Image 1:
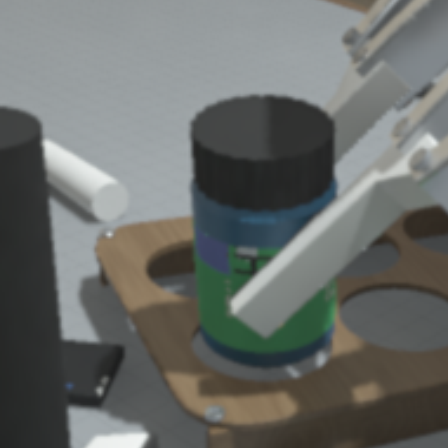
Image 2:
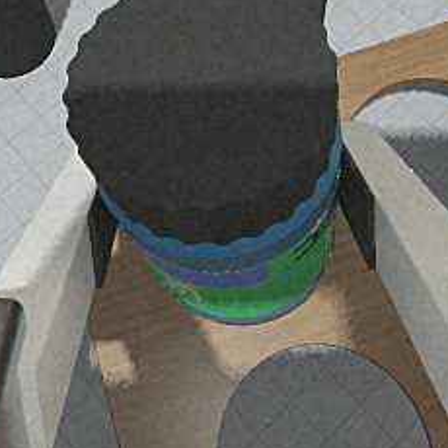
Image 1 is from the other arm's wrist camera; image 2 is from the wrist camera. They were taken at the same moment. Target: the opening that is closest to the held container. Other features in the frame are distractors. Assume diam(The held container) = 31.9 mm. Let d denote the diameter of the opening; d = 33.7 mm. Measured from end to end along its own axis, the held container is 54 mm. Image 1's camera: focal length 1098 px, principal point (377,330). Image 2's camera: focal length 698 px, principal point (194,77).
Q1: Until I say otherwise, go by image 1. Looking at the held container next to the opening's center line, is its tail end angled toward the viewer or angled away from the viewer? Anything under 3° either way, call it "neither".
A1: Toward
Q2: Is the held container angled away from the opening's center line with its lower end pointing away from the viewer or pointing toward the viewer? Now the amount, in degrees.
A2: 5.3° away
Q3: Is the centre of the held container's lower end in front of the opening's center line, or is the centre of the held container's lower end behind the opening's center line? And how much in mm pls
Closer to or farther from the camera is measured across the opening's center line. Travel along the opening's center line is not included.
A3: 0.2 mm behind
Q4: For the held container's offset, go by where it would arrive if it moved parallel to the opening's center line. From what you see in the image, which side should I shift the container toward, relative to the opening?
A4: The left
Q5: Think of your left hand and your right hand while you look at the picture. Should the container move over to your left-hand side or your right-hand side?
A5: It should move over to the left-hand side.
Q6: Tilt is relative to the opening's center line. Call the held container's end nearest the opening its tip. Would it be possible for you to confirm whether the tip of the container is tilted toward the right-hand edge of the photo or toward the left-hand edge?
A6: It is tilted toward the right-hand edge.
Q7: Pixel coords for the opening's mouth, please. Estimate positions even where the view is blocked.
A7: (262,340)
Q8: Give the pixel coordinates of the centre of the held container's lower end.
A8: (268,331)
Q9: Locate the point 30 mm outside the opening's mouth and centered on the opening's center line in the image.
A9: (267,228)
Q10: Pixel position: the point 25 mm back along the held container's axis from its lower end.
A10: (265,242)
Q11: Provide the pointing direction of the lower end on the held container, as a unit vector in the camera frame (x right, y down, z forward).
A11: [-0.04, 0.80, 0.60]
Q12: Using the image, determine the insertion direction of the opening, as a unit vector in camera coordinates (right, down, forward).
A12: [-0.09, 0.85, 0.52]
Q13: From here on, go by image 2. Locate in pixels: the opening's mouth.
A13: (239,227)
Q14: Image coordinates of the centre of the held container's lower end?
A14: (240,230)
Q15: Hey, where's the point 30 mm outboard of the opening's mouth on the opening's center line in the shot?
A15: (240,172)
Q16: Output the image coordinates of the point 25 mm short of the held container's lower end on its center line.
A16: (225,177)
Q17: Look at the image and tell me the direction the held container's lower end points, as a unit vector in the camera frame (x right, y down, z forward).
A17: [0.14, 0.49, 0.86]
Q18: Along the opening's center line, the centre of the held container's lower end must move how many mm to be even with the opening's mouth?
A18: 2.5 mm
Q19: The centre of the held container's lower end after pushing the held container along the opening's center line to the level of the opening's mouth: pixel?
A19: (240,233)
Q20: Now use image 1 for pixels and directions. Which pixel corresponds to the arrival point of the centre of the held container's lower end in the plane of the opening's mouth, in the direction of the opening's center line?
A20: (267,340)
